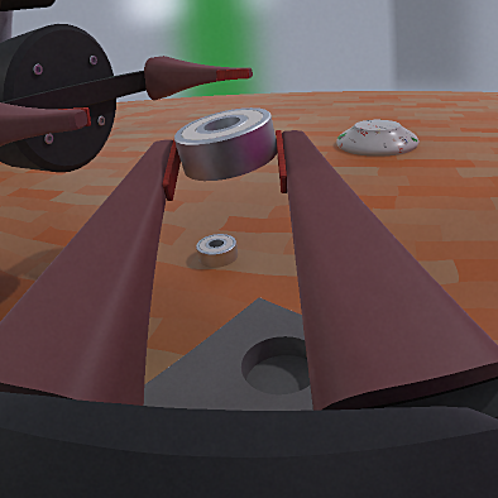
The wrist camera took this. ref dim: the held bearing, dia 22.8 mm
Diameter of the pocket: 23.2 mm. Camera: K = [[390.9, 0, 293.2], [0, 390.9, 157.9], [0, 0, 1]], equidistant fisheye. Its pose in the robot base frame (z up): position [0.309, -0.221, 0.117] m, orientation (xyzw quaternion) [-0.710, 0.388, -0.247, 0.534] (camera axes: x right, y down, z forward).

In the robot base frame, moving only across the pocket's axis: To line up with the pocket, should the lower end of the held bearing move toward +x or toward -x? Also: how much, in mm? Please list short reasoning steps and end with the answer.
Move to the right ≈ 6.2 mm, along [0.70, -0.72, 0.00]
Move further from the camera ≈ -10.3 mm, along [0.72, 0.70, 0.00]
x: 6.2 × 0.7 + -10.3 × 0.72 = -3.1 mm
=> -x, 3.1 mm
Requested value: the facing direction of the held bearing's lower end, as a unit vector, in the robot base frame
[0.14, -0.04, -0.99]
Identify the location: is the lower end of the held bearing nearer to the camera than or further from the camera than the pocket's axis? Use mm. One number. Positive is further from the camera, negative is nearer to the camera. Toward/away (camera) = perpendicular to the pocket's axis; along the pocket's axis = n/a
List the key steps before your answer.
Lower end at [230, 158], pocket at [281, 363]
Gap along the axis ≈ 58.8 mm
Pushed straight in, it lands at [257, 342]
Its miss has a component of 24.4 px further from the camera
Scale that way ≈ 2.36 px/mm
Offset = 24.4 / 2.36 = 10.3 mm
=> 10.3
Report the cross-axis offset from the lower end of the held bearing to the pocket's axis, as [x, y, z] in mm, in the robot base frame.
[-3.1, -11.7, 0.0]
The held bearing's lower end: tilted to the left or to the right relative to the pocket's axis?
right
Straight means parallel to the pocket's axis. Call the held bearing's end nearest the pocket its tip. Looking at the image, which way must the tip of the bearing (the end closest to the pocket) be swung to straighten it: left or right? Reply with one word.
left
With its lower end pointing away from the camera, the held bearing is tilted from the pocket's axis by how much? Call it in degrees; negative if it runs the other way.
4
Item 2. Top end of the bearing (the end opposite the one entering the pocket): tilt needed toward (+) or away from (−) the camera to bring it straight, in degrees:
-4°
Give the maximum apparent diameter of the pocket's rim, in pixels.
81 px
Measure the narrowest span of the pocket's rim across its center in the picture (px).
58 px
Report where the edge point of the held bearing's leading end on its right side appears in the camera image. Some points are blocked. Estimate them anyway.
[277, 147]
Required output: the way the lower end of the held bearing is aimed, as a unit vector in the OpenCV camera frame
[0.17, 0.91, 0.39]
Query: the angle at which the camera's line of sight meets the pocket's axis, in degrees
42°
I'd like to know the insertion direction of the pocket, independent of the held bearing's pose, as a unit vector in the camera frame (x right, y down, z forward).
[0.06, 0.95, 0.31]
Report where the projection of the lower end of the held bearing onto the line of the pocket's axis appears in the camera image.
[259, 169]
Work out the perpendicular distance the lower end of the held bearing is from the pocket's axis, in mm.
12.1 mm
